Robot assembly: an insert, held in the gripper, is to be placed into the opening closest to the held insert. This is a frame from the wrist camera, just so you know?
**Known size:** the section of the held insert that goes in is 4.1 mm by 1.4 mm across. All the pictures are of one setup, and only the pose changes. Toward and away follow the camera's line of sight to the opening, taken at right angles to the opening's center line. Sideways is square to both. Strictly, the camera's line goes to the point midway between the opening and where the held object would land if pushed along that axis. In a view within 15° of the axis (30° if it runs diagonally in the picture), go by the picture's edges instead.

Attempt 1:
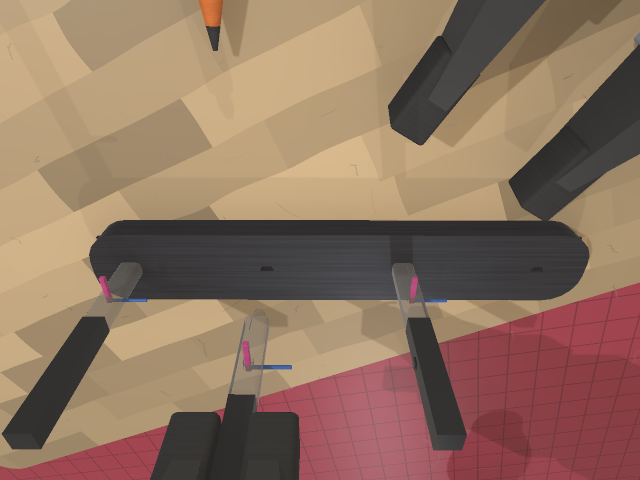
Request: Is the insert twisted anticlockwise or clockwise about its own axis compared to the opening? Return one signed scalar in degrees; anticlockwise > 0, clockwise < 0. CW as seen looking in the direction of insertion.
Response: 0
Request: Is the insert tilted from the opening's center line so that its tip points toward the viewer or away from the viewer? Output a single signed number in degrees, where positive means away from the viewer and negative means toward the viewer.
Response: 0
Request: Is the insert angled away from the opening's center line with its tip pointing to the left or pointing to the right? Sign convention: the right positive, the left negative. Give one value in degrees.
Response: 0
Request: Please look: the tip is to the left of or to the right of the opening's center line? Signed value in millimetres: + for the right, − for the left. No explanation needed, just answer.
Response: 0.0
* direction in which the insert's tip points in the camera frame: [0.00, -0.54, 0.84]

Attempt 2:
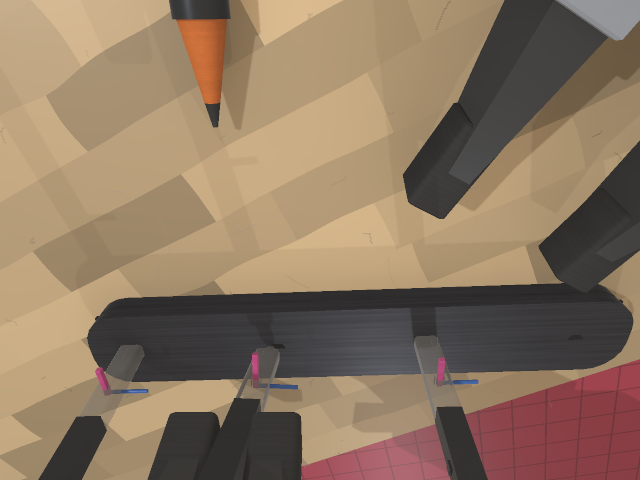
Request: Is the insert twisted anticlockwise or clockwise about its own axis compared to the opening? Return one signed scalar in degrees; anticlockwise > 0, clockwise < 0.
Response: -3
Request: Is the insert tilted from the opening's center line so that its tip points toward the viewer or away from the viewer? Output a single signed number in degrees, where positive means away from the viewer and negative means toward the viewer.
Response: 16
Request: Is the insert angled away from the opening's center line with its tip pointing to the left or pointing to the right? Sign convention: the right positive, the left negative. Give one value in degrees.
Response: 6
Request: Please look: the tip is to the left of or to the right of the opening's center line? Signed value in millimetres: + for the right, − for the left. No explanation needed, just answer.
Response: -2.0
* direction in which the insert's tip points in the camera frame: [0.06, -0.21, 0.98]

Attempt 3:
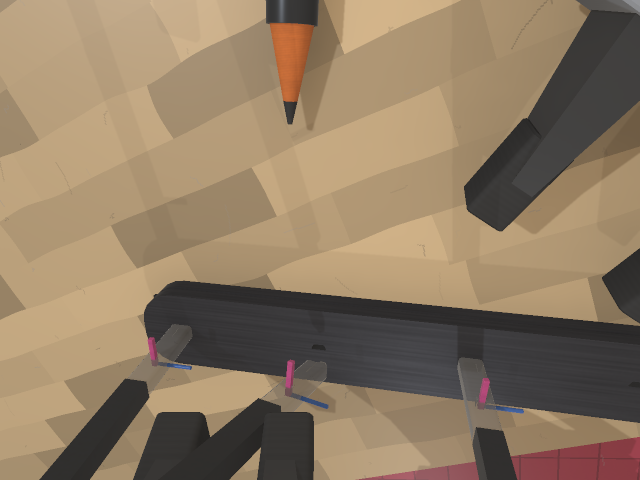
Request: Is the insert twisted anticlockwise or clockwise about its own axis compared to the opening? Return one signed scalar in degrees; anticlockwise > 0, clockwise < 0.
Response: 0
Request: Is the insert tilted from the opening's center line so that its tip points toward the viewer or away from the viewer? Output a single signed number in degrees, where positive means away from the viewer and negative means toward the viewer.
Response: 13
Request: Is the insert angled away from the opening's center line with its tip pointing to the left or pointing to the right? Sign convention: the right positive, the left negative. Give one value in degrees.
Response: 18
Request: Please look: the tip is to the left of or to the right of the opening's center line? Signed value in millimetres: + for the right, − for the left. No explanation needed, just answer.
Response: 2.6
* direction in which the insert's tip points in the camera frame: [0.41, -0.10, 0.91]

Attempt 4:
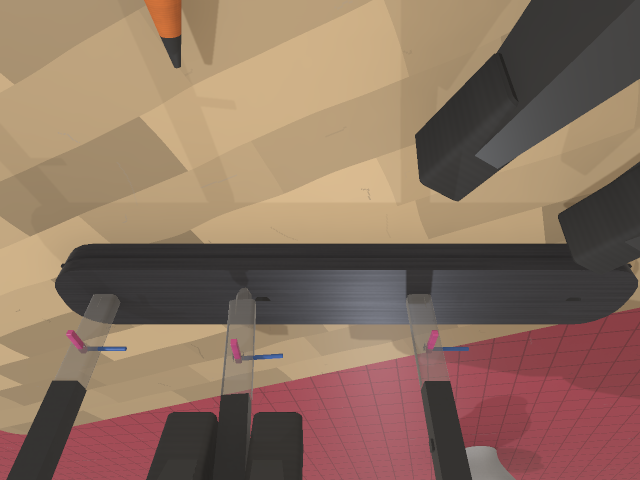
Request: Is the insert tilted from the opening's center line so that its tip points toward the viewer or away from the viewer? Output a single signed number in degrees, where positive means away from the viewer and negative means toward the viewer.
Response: 1
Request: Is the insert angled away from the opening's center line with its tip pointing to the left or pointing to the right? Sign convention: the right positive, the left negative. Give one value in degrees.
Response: -4
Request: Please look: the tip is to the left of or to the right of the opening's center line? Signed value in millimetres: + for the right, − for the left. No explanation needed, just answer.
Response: -5.5
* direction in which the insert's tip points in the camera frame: [-0.07, -0.72, 0.69]

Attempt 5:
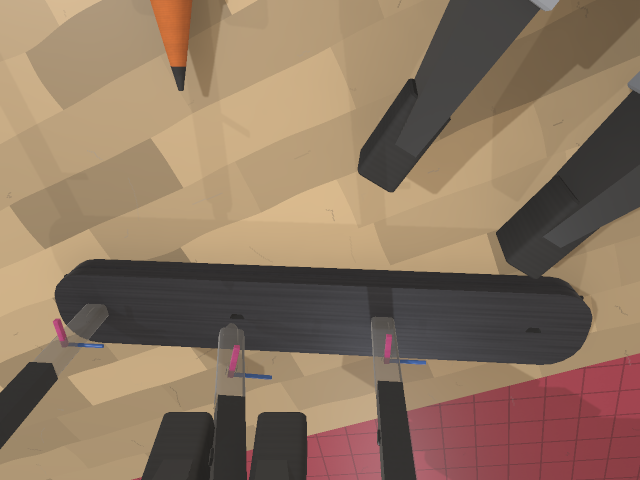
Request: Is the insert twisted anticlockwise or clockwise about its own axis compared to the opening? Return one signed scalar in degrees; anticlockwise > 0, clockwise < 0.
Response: -15
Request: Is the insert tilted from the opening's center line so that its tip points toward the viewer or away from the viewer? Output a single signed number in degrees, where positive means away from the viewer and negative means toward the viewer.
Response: 8
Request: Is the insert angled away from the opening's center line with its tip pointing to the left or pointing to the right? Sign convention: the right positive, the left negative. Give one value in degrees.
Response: -12
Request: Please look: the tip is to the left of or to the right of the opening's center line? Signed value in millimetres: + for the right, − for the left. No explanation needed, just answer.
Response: -0.7
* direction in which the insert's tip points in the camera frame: [-0.17, -0.41, 0.89]

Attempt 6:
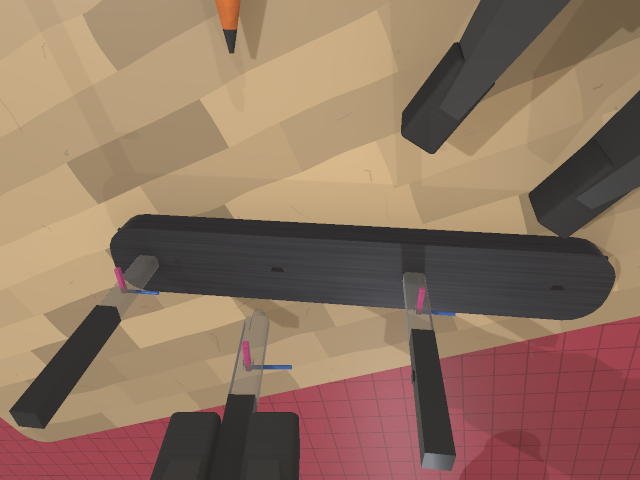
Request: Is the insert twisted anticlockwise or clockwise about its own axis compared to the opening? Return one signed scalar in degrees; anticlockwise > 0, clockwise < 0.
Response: 0
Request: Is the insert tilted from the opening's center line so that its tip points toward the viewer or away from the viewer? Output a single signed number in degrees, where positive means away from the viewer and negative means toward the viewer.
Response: 2
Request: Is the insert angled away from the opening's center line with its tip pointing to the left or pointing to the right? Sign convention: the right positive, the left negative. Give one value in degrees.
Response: -6
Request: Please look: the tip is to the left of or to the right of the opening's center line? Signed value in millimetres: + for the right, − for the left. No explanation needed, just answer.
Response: -1.5
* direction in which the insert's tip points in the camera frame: [0.00, -0.54, 0.84]

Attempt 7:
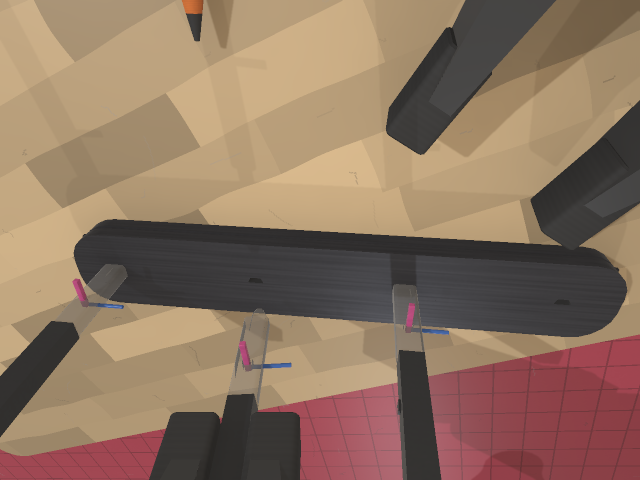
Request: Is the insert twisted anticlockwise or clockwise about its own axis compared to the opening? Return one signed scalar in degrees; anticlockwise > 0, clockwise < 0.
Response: 5
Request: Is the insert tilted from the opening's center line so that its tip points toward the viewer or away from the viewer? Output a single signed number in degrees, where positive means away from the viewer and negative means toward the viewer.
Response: 2
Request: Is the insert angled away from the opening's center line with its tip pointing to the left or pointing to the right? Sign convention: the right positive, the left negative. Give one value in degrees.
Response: -6
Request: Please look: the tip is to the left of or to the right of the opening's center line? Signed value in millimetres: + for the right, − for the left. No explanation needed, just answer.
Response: 4.0
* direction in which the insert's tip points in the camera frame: [0.00, -0.54, 0.84]

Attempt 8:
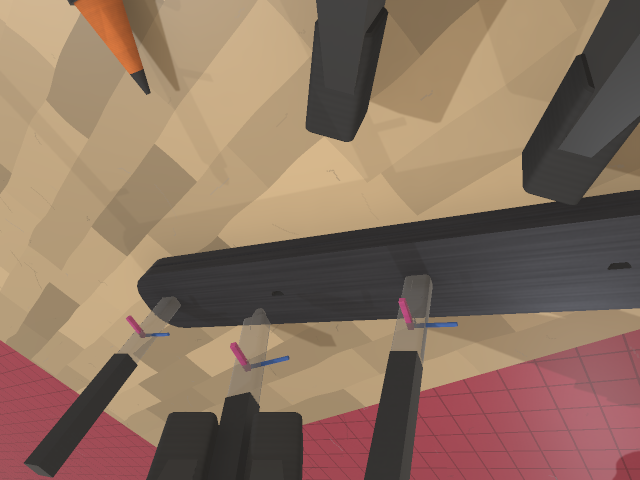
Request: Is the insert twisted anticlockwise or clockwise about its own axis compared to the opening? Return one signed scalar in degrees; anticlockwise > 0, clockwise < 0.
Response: -2
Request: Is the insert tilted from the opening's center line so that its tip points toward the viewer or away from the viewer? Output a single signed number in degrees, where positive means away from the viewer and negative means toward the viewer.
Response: 11
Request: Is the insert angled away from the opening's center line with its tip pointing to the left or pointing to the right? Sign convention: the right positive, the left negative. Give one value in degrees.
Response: -13
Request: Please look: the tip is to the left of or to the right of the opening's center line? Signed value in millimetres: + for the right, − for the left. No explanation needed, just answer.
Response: -2.4
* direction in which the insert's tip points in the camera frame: [0.00, -0.54, 0.84]
